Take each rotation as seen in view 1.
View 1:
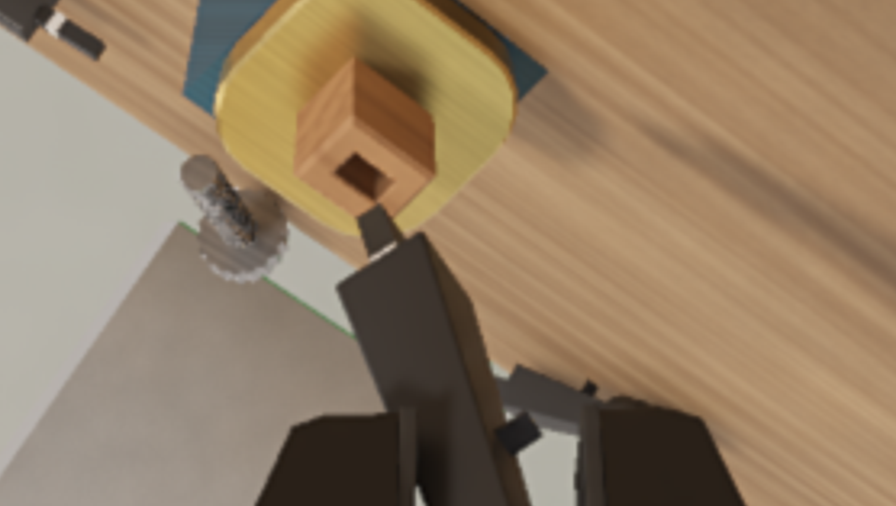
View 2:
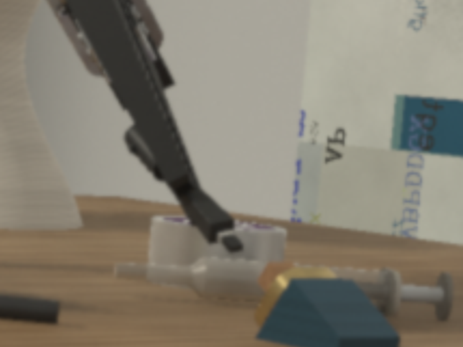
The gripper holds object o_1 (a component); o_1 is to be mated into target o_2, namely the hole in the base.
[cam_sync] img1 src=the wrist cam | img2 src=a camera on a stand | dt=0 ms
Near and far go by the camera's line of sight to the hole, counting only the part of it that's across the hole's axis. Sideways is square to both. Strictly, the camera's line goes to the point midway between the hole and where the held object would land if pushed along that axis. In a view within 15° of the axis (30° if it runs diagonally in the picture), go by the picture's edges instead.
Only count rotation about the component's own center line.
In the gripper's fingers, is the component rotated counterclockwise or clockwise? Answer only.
counterclockwise
